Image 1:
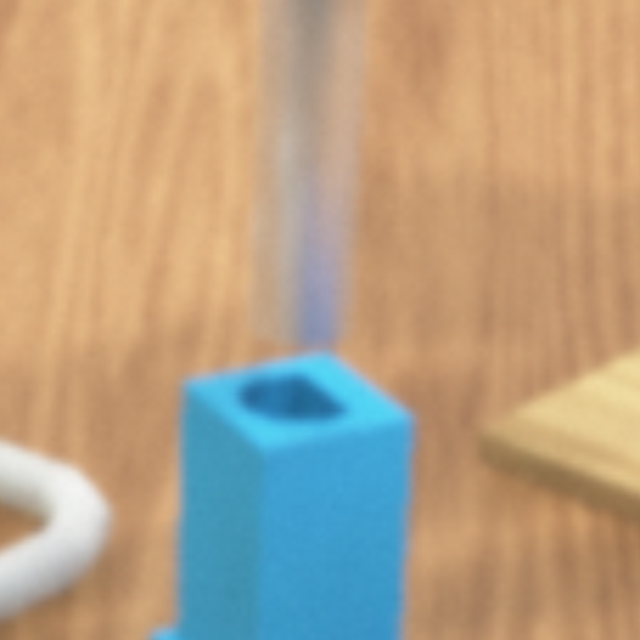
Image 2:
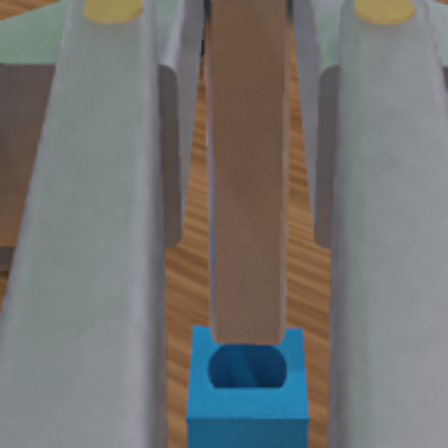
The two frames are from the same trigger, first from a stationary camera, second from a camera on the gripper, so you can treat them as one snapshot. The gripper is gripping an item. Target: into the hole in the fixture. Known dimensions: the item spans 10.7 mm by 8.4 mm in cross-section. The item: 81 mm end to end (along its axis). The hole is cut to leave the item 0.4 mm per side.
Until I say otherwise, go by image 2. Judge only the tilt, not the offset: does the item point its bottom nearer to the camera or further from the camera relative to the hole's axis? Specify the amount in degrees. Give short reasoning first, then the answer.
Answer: Bottom at (247, 327)
50 mm back along its center line: (248, 11)
If it were straight, that would be at (248, 11)
The difference has a component of 0.7 px nearer to the camera
At about 3.59 px/mm, that's 0.7 / 3.59 = 0.2 mm
Its upper end leans asin(0.2 / 50) = 0° that way
Final answer: 0°

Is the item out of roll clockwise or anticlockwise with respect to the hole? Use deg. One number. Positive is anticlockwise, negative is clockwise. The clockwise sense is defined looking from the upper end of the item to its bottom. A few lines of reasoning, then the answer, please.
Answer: Across its bottom, its midline runs from (210, 327) to (285, 328)
Matched to the hole, that would run from (210, 327) to (285, 328)
So it's rolled about 0°
Final answer: 0
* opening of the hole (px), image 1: (296, 397)
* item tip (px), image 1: (301, 324)
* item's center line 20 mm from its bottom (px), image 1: (309, 133)
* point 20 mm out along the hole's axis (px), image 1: (304, 209)
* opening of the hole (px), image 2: (247, 368)
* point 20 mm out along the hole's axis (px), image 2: (248, 257)
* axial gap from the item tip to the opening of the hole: 7.8 mm
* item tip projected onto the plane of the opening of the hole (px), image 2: (247, 369)
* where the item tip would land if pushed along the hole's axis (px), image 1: (298, 396)
